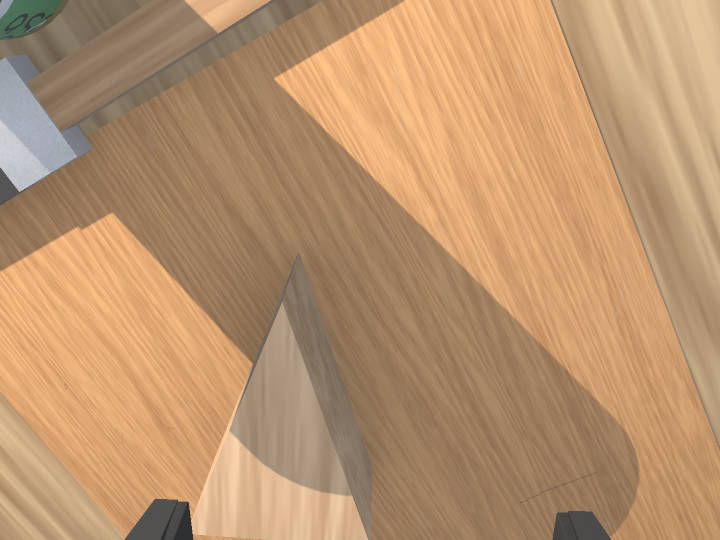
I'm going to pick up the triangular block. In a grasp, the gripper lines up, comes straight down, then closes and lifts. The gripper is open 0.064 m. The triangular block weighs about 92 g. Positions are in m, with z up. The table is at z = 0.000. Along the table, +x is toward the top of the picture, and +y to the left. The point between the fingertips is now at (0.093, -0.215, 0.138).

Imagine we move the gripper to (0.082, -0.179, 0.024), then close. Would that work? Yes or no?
Yes
